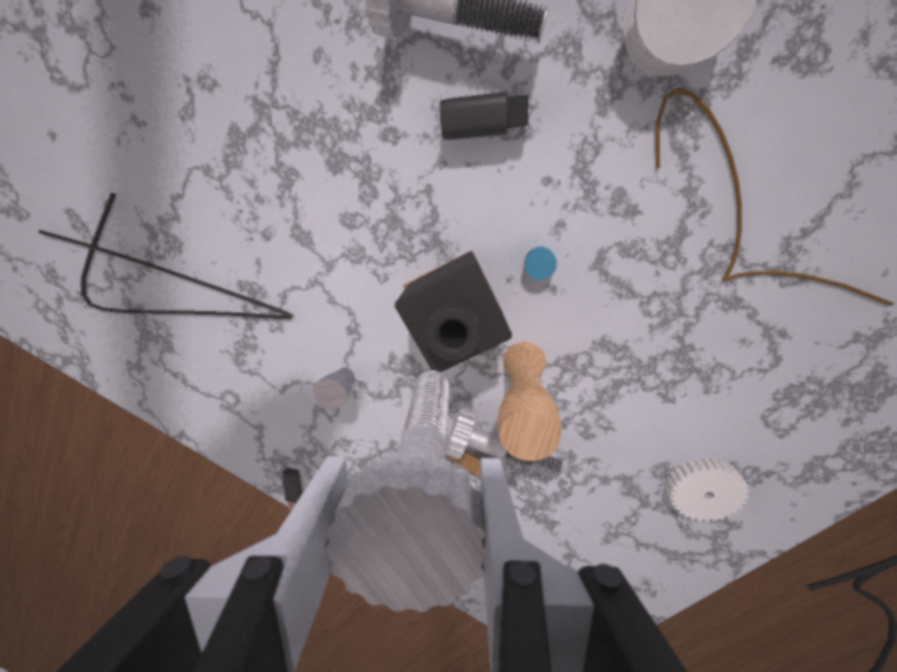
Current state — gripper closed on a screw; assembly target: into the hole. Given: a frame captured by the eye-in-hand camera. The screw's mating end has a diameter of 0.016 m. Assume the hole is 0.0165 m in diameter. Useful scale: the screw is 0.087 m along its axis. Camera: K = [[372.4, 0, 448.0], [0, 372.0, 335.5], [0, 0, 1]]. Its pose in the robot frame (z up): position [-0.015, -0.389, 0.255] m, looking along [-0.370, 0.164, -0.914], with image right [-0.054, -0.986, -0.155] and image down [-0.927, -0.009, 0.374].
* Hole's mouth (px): (452, 335)
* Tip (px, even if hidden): (432, 386)
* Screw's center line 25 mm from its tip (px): (427, 414)
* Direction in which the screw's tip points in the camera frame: [0.03, -0.32, 0.95]
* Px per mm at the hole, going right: 1.9
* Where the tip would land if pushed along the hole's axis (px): (436, 356)
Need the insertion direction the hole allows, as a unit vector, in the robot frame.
[-0.06, 0.13, -0.99]
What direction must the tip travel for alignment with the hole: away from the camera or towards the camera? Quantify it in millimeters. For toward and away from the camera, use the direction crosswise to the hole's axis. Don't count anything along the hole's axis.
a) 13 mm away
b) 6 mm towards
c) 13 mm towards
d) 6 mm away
c
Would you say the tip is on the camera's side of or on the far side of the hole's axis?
Far side
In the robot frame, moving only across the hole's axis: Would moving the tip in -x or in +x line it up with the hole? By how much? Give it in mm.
+x, 12 mm
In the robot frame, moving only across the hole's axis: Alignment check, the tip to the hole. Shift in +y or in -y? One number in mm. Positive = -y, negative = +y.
9
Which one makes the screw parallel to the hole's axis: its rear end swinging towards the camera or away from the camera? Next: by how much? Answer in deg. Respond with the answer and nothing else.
0 degrees
